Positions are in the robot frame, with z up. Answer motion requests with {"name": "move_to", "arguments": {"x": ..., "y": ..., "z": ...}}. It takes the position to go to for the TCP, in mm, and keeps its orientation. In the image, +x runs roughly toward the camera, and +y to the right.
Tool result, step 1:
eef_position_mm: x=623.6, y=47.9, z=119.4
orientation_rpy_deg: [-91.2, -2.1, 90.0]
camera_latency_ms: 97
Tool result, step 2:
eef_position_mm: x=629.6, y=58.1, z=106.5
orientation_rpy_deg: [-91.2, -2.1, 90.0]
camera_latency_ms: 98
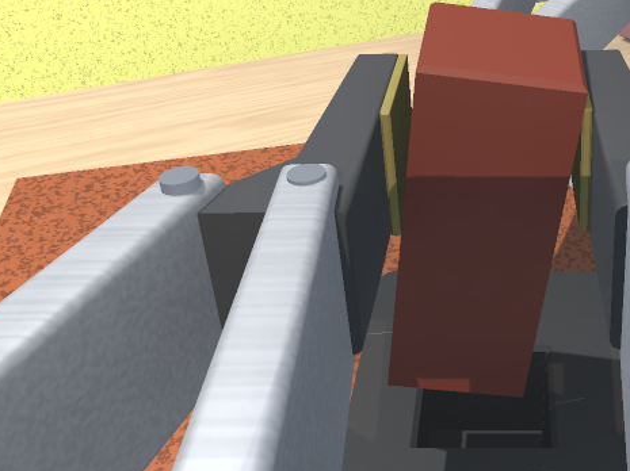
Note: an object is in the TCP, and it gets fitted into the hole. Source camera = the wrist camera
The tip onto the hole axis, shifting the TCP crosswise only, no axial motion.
{"name": "move_to", "arguments": {"x": 629.7, "y": 63.5, "z": 106.5}}
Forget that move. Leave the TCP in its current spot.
{"name": "move_to", "arguments": {"x": 629.6, "y": 58.1, "z": 106.5}}
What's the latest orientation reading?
[-91.2, -2.1, 90.0]
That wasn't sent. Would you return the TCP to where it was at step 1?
{"name": "move_to", "arguments": {"x": 623.6, "y": 47.9, "z": 119.4}}
